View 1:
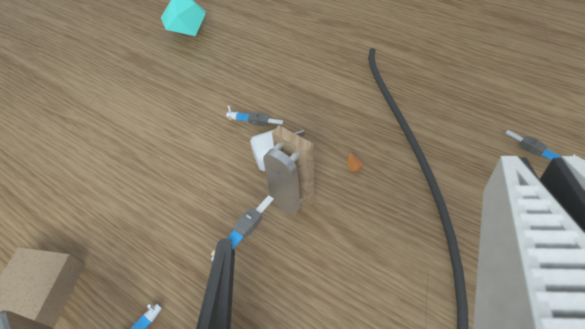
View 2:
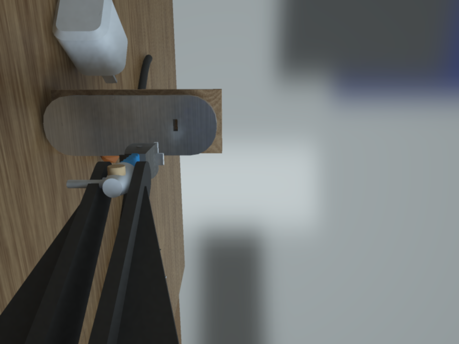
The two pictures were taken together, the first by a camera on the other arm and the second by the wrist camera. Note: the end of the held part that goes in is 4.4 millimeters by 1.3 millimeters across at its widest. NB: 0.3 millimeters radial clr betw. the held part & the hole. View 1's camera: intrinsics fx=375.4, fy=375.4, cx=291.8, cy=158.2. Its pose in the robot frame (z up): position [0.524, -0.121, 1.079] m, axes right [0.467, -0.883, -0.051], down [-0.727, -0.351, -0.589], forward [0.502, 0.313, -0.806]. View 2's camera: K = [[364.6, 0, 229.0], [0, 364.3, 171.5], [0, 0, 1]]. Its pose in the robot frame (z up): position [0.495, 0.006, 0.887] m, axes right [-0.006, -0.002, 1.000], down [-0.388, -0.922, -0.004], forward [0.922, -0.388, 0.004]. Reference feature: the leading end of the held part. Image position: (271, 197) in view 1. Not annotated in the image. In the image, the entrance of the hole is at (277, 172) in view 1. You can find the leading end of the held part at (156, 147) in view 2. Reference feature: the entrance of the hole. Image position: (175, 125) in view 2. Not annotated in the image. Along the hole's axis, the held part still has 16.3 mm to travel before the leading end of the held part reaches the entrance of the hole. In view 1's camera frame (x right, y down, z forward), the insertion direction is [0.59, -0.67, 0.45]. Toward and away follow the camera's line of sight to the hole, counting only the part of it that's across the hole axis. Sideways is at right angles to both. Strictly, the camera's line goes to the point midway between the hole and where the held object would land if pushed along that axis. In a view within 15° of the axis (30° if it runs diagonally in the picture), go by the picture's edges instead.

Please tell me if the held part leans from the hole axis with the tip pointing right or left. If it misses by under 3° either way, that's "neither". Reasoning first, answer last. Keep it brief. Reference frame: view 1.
Tip at (271, 197)
30 mm back along its center line: (241, 230)
If it were straight, that would be at (242, 231)
The difference has a component of 0.8 px left
At about 1.57 px/mm, that's 0.8 / 1.57 = 0.5 mm
Its rear end leans asin(0.5 / 30) = 1° that way, so its tip points right
=> neither
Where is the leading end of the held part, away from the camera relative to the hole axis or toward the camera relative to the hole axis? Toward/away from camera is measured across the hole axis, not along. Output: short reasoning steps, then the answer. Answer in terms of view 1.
Tip at (271, 197), hole at (277, 172)
Gap along the axis ≈ 16.3 mm
Pushed straight in, it lands at (285, 180)
Its miss has a component of 1.1 px away from the camera
Scale that way ≈ 0.58 px/mm
Offset = 1.1 / 0.58 = 1.9 mm
=> away
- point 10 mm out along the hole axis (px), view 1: (268, 182)
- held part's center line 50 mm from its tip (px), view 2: (119, 182)
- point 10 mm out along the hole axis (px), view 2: (171, 128)
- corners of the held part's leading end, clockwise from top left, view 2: (154, 141), (158, 141), (158, 153), (155, 153)
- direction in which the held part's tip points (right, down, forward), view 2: [-0.01, -0.23, 0.97]
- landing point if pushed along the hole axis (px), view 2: (163, 140)
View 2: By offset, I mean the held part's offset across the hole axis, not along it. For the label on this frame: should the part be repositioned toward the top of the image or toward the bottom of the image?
Top
